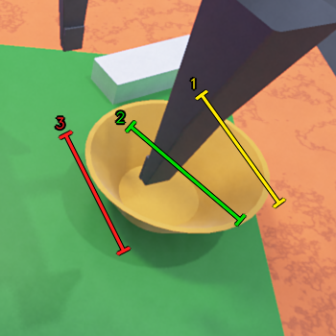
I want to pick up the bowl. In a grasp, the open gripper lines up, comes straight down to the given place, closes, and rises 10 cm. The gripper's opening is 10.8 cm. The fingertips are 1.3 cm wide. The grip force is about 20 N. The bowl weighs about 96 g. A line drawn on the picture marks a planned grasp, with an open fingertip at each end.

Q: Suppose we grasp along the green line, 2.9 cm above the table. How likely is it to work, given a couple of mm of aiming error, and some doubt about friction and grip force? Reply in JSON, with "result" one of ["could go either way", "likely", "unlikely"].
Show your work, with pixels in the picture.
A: Open fingertips: (130, 126) and (240, 220)
Way in: a finger hits the bowl at (247, 213).
Answer: {"result": "unlikely"}
